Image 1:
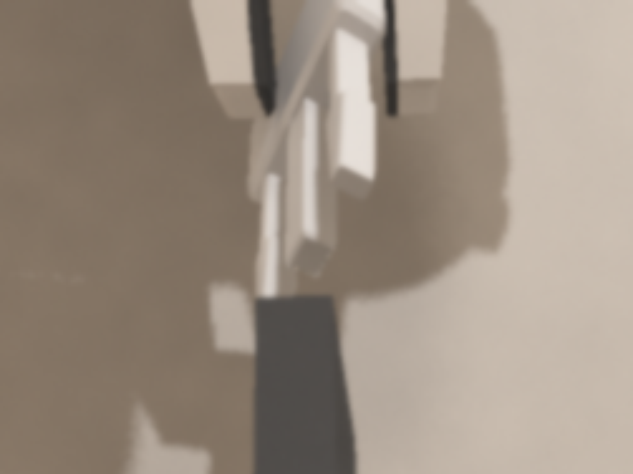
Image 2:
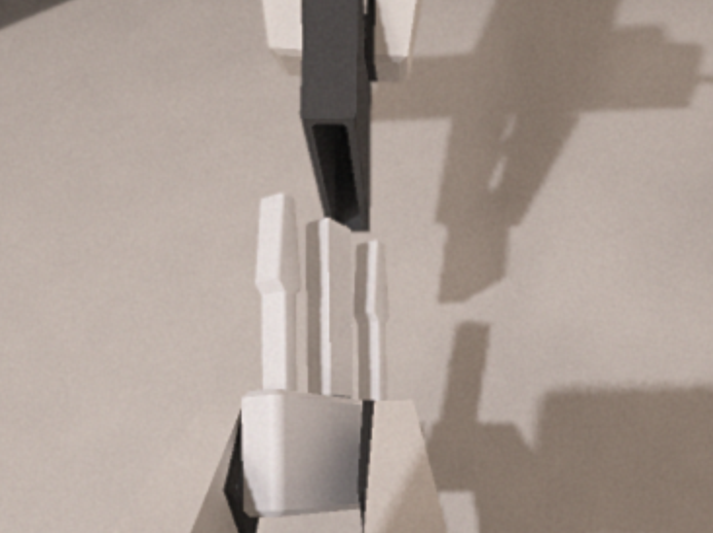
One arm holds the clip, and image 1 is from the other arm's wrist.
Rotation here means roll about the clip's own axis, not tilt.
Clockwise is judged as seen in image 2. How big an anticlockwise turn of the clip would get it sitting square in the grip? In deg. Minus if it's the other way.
-31.2

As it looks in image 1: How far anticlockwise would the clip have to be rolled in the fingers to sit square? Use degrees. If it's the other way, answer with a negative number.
31.2

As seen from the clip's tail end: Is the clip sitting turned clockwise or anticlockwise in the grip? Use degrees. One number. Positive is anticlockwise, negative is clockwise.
31.2
